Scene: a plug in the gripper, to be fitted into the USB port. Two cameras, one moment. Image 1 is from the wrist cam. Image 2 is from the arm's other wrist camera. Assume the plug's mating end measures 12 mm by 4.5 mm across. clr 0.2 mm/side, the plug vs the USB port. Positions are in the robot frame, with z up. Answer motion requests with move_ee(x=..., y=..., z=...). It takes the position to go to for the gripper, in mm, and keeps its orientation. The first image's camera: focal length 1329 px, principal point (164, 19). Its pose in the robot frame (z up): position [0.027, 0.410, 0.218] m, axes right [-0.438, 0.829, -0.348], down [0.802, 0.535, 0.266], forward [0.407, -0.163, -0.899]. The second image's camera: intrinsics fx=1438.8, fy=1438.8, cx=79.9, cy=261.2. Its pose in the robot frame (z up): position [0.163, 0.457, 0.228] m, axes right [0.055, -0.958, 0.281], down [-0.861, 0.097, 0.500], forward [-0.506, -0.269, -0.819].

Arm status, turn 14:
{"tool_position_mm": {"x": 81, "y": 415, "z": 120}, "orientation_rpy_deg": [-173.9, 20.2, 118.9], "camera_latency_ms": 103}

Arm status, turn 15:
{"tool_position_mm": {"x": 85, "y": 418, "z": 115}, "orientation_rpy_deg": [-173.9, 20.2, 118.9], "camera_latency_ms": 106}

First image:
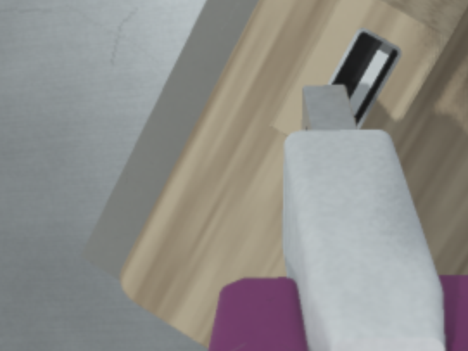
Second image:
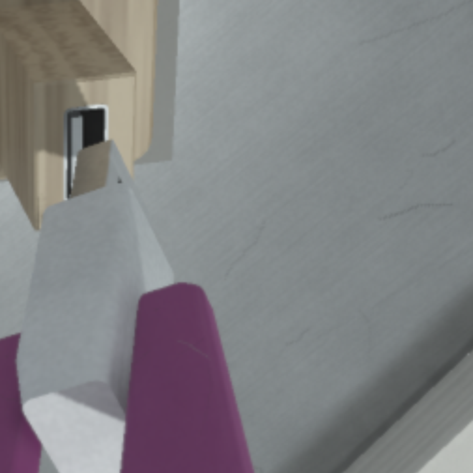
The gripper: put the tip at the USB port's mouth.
move_ee(x=83, y=418, z=103)

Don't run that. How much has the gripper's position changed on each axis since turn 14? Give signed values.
{"x": 4, "y": 3, "z": -5}

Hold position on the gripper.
move_ee(x=85, y=418, z=115)
